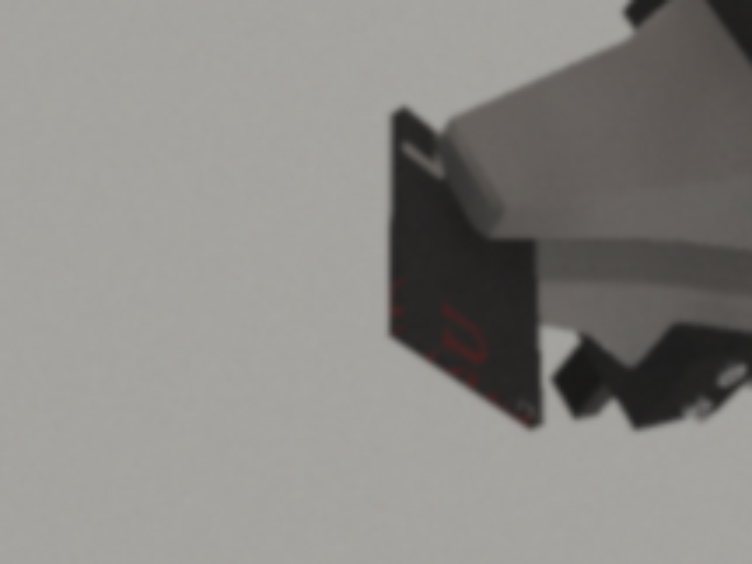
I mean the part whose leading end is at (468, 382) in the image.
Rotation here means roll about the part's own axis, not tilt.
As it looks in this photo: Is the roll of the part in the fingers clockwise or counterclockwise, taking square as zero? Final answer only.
clockwise
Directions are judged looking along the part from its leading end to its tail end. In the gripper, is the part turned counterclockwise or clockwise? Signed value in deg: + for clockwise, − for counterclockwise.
25
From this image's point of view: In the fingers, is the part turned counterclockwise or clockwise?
clockwise
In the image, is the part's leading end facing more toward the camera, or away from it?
toward
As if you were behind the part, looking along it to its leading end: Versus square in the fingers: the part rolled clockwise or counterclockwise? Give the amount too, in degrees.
counterclockwise, 25°
